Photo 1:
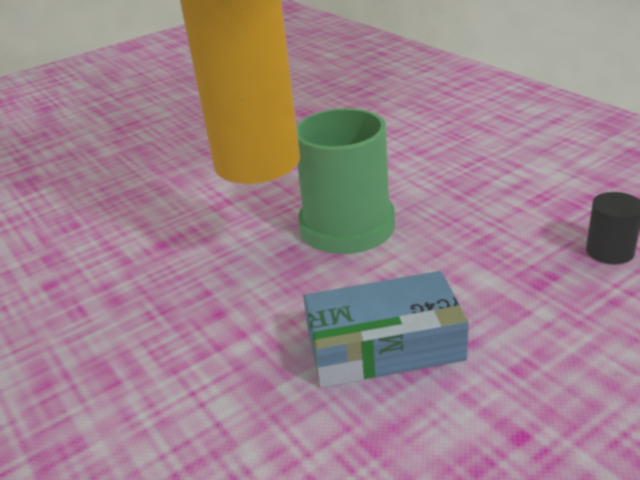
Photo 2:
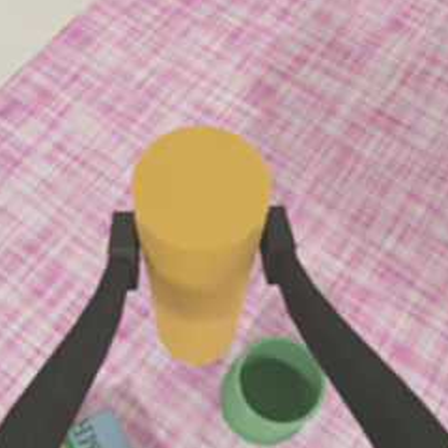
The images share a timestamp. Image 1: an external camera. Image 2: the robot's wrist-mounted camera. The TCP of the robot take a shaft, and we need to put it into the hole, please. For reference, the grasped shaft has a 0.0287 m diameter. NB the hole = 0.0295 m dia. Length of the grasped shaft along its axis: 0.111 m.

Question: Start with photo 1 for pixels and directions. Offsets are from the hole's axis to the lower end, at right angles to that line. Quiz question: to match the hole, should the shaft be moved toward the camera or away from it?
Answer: Away from it
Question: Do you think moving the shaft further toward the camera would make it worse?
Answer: Yes
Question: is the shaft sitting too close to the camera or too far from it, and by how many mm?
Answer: too close to the camera, 19.7 mm
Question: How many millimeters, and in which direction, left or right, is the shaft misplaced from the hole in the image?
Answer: 29.4 mm, left
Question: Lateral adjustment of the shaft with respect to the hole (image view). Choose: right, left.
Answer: Right
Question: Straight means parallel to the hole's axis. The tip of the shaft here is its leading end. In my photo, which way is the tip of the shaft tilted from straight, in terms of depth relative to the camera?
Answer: Away from the camera
